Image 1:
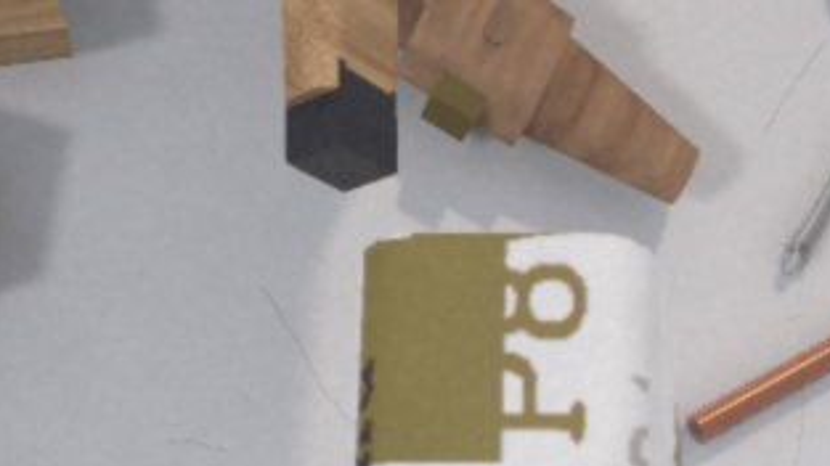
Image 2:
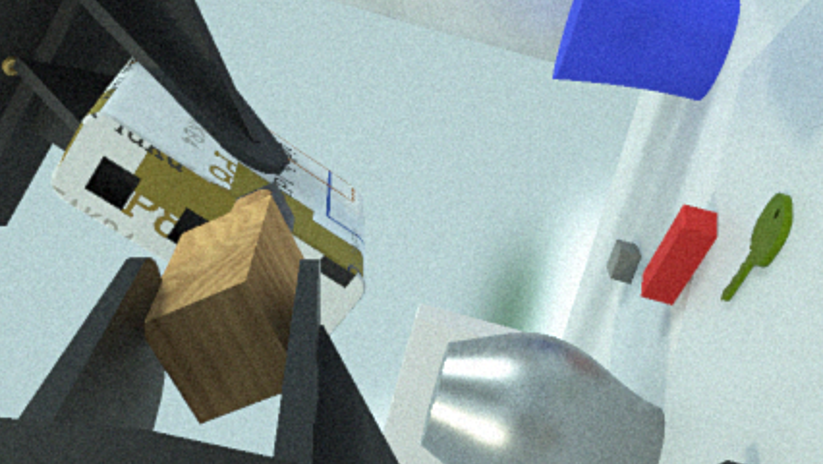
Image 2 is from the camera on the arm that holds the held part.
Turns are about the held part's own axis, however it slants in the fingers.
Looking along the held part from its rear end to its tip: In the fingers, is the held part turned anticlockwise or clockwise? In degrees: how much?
anticlockwise, 25°

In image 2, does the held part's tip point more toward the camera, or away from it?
away

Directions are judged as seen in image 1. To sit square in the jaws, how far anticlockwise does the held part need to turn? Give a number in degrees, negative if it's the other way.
25
